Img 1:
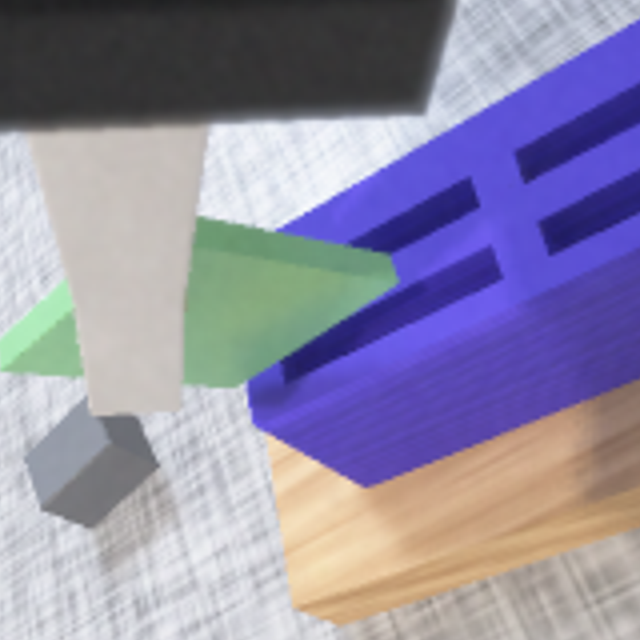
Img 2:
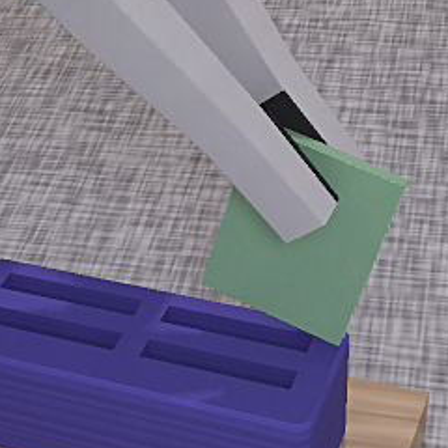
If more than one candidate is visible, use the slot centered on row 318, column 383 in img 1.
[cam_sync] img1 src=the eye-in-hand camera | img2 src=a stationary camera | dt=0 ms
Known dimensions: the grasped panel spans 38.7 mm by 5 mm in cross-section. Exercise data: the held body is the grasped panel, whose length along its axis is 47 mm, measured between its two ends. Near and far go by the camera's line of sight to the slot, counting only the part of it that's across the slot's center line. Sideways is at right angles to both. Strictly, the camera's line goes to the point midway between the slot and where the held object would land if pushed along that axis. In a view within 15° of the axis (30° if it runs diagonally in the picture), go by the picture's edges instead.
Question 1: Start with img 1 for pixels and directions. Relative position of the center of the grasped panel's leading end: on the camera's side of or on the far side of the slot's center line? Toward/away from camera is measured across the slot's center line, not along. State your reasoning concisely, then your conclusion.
Img 1: leading end at x=307, y=326, slot at x=383, y=318
Img 2: leading end at x=271, y=311, slot at x=236, y=328
Let g be the gap along the axis, d the offset away from img 1's camera, and s the offset downward in img 1
s ≈ 8.5 mm
In img 1 it looks 8.6 mm out along the axis: 0.64 g + 0.77 d - 0.03 s = 8.6
In img 2 it looks 4.2 mm out along the axis: 0.75 g - 0.64 d + 0.14 s = 4.2
Solving: g = 8.1 mm, d = 4.8 mm
Answer: Far side
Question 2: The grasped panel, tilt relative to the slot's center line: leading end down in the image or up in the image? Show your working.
Leading end at x=307, y=326
30 mm back along its center line: x=164, y=308
If it were straight, that would be at x=192, y=244
The difference has a component of 68.0 px down in the image
At about 6.93 px/mm, that's 68.0 / 6.93 = 9.8 mm
Its back end leans asin(9.8 / 30) = 19° that way, so its leading end points up in the image
Answer: Up
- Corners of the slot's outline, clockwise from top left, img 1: x=278, y=351, x=492, y=244, x=503, y=279, x=284, y=385
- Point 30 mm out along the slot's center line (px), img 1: x=279, y=235
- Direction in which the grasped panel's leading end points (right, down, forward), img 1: [0.77, 0.04, 0.63]
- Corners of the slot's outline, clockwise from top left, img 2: x=168, y=305, x=314, y=335, x=307, y=352, x=159, y=321
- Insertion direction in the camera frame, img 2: [0.08, 0.76, 0.65]
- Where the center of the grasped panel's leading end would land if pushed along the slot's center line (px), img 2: x=272, y=334
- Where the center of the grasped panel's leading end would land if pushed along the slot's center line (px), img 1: x=333, y=345
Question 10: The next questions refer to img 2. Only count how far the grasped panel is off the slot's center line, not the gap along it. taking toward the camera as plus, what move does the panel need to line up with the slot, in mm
-2.7 mm
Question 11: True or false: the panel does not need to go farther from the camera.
False
